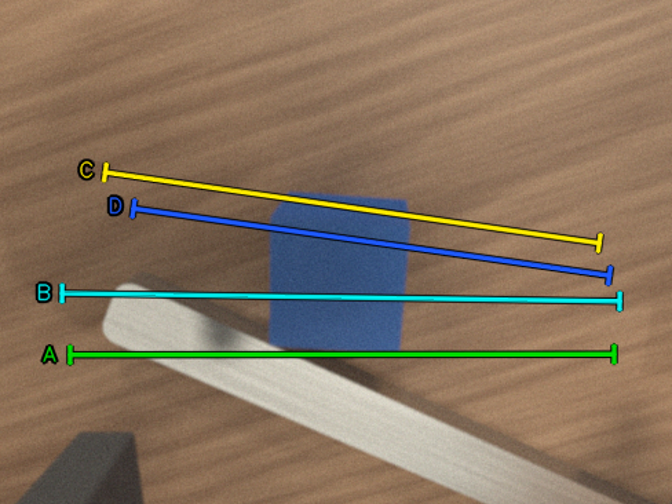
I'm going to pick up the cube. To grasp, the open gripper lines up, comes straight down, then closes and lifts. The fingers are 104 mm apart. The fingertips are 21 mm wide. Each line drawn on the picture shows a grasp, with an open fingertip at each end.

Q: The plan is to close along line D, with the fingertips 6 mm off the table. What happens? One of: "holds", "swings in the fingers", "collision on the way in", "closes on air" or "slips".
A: holds
